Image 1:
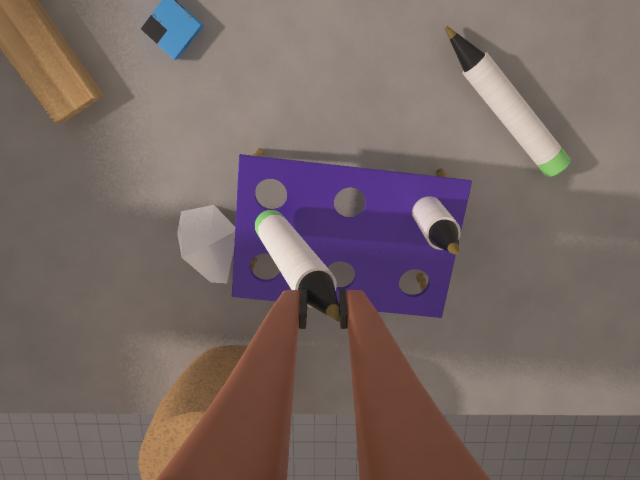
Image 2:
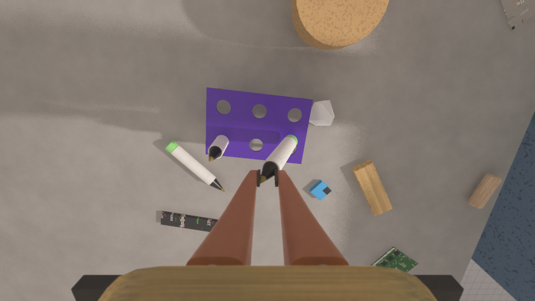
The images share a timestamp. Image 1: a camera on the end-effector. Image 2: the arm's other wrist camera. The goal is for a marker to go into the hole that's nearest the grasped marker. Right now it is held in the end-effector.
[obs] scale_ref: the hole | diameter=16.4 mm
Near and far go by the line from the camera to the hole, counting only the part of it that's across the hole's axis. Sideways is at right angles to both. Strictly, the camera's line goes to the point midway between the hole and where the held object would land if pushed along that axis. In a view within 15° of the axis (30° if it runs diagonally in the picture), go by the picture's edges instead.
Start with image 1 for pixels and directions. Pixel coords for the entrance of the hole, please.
(270, 194)
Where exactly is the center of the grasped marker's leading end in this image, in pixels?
(269, 224)
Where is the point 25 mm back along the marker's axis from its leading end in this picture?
(281, 240)
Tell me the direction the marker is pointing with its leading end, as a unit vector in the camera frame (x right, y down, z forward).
[-0.31, -0.33, 0.89]
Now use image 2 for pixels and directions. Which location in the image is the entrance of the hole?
(289, 148)
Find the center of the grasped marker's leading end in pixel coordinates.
(290, 141)
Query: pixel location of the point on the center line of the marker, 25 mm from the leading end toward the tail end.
(285, 148)
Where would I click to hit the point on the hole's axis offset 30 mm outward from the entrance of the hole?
(292, 158)
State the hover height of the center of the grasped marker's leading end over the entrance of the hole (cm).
0.91
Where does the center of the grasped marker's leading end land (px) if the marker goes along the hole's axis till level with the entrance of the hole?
(290, 138)
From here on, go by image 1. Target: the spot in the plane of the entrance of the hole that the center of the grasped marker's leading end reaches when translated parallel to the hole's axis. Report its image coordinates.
(271, 218)
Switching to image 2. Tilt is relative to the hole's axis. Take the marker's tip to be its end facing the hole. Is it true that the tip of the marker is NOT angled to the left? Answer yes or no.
yes
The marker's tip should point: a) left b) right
a
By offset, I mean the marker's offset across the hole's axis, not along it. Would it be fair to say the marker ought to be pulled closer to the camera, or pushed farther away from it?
pushed
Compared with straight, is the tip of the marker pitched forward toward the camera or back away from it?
The tip is pitched back away from the camera.
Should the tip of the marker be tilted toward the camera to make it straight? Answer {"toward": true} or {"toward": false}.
{"toward": true}
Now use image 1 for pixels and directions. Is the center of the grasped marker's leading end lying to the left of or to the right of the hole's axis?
right
